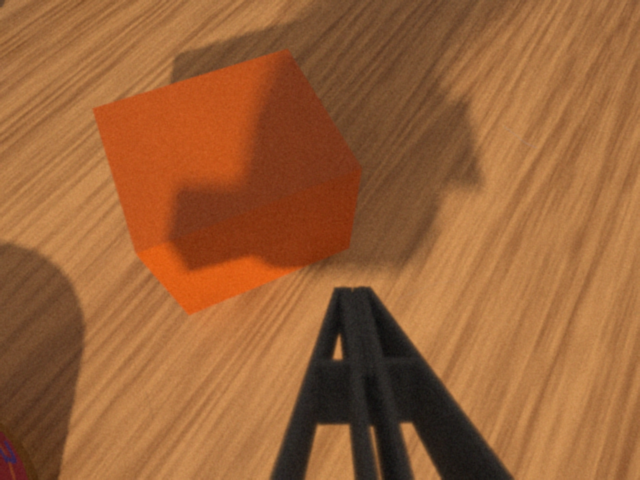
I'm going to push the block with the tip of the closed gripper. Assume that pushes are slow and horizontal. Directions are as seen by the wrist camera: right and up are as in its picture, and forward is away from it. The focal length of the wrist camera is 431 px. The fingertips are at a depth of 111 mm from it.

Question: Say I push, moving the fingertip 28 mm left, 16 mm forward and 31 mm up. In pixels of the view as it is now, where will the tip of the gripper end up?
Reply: (253, 193)

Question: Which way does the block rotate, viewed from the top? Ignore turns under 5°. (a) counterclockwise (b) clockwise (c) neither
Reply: c

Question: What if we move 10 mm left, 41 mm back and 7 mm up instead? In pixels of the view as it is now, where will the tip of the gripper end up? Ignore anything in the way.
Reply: (306, 305)

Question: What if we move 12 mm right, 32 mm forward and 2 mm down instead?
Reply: (381, 300)

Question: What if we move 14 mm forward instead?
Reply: (348, 300)

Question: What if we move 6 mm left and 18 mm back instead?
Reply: (330, 322)

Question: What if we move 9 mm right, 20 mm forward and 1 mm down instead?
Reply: (378, 302)
